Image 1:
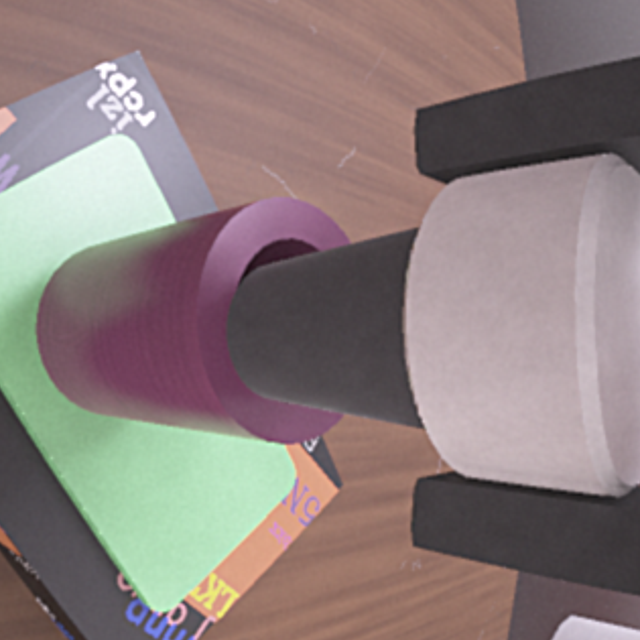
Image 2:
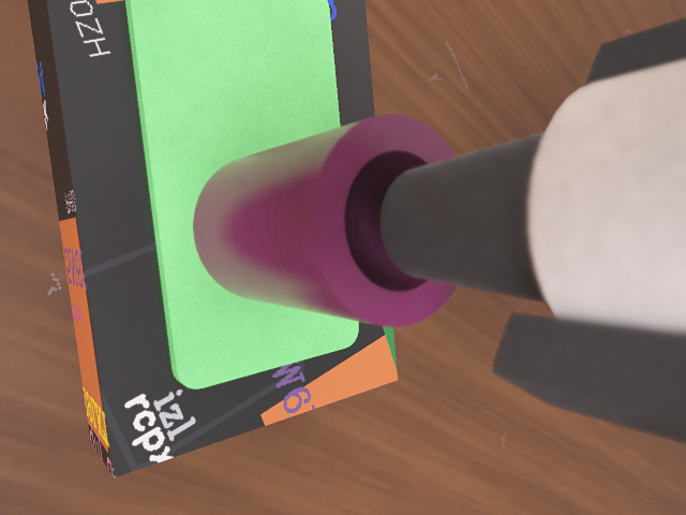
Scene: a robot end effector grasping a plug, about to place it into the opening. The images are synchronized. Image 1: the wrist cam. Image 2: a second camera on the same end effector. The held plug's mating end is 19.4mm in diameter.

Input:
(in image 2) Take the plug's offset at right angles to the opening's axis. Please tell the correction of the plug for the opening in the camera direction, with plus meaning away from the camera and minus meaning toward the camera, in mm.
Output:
-3.7 mm

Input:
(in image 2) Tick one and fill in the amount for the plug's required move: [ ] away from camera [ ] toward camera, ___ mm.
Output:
Toward camera, 3.7 mm

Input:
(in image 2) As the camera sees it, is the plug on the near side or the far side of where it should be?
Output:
the far side
